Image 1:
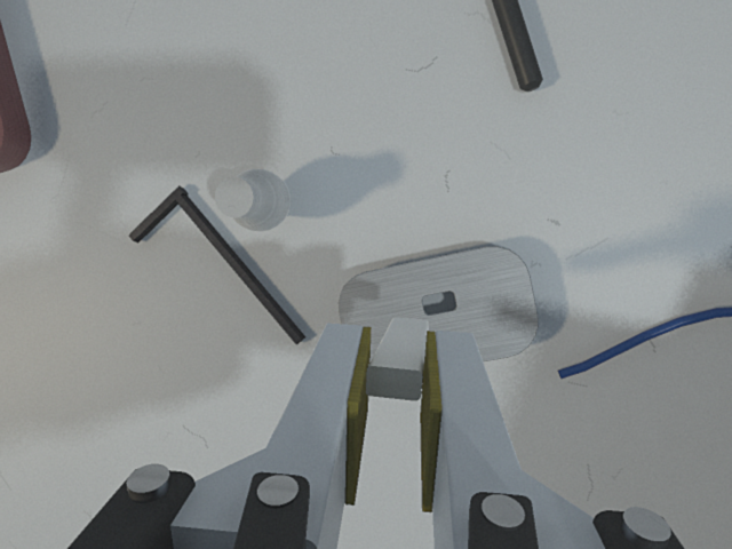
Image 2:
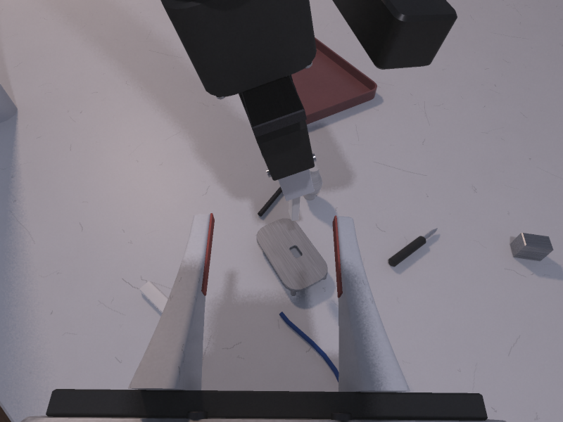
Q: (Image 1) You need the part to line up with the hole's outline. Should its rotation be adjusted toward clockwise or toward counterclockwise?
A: It should be adjusted toward counterclockwise.

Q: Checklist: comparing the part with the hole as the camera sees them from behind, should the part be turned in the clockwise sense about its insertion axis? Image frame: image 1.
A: No

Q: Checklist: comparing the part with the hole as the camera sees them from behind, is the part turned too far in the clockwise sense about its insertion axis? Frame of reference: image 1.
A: Yes

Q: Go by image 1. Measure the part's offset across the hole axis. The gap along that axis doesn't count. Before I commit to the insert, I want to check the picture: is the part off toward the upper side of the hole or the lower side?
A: It's off toward the lower side in the picture.

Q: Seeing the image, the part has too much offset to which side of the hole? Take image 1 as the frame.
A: The left

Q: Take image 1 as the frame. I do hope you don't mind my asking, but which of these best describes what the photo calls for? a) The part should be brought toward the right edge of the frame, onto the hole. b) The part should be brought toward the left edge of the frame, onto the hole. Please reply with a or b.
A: a

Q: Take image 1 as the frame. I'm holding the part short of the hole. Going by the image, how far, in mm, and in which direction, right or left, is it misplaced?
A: 8.5 mm, left
